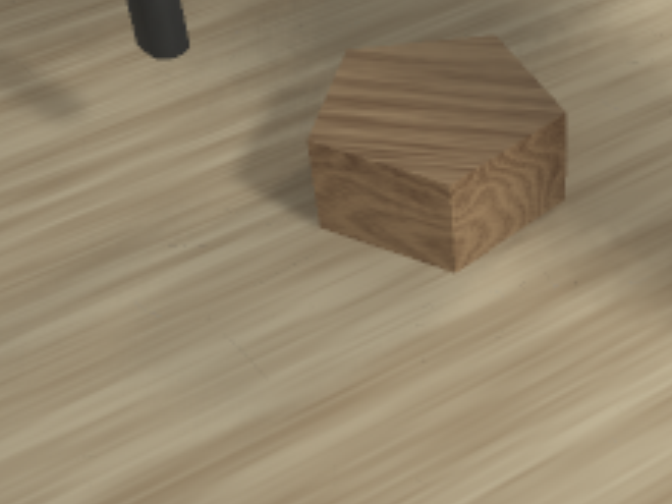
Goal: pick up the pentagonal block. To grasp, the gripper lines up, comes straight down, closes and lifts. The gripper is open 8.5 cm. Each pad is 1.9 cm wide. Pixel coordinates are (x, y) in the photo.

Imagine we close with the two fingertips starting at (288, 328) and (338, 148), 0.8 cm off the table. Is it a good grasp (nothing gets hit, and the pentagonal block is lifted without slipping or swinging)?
No.
